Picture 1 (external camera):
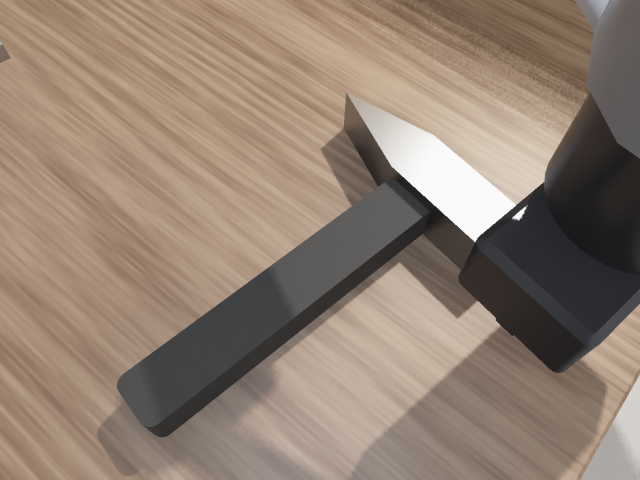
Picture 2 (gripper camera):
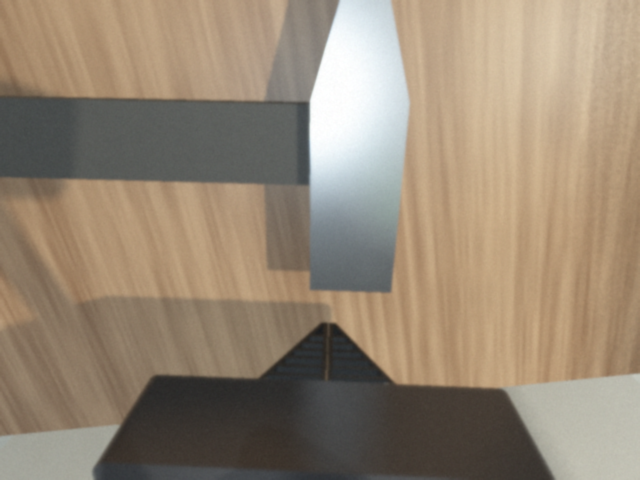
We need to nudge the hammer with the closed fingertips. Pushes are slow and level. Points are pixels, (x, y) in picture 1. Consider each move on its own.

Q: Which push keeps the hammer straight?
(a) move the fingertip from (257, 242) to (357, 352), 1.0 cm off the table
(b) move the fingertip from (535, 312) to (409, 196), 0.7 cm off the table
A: (b)
